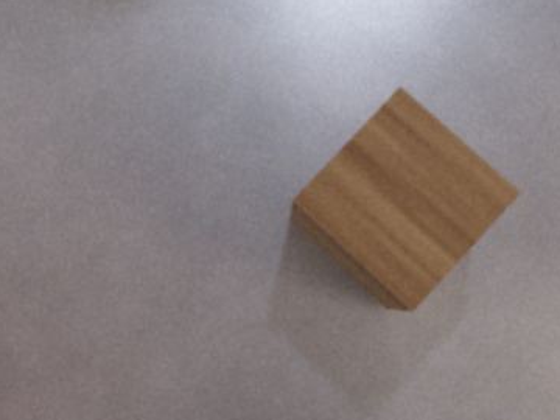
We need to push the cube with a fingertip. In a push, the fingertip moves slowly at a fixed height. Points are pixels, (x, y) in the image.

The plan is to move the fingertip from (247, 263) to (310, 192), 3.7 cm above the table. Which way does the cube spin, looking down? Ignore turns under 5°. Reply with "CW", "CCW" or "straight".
CW
